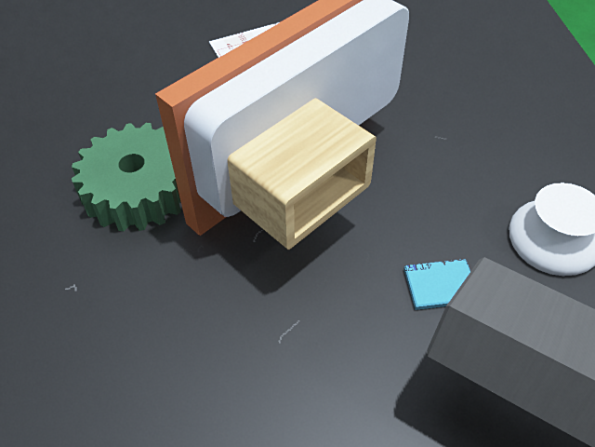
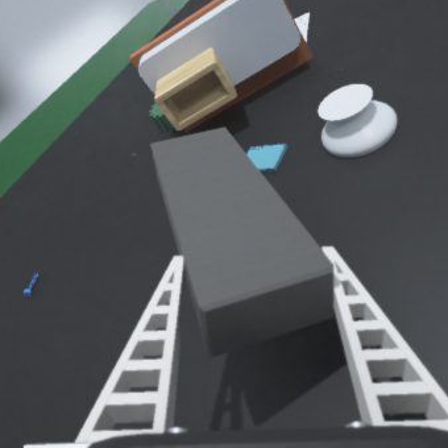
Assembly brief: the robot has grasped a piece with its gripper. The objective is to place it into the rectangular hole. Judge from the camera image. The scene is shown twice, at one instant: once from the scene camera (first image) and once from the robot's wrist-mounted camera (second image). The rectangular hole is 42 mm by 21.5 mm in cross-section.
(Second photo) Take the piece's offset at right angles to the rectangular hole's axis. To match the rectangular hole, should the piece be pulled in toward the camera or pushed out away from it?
Pulled in
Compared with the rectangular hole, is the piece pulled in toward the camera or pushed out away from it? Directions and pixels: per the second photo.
Pushed out
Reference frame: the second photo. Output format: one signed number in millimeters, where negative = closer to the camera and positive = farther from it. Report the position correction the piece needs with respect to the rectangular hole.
-3.1
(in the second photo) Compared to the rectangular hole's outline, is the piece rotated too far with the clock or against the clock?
with
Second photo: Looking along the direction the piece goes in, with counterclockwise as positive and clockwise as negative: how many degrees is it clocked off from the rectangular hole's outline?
-26°
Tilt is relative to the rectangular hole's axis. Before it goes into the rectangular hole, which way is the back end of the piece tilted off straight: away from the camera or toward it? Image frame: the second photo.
The back end is tilted 6° toward the camera.
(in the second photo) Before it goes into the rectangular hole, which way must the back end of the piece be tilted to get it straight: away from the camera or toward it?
The back end must be tilted 6° away from the camera.
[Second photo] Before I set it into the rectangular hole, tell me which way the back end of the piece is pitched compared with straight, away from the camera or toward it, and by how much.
Toward the camera by 6°
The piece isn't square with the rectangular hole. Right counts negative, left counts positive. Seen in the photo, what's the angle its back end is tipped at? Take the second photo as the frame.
-11°
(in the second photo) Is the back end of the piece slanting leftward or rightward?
It slants rightward.
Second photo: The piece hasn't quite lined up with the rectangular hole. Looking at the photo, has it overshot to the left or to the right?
It has overshot to the left.
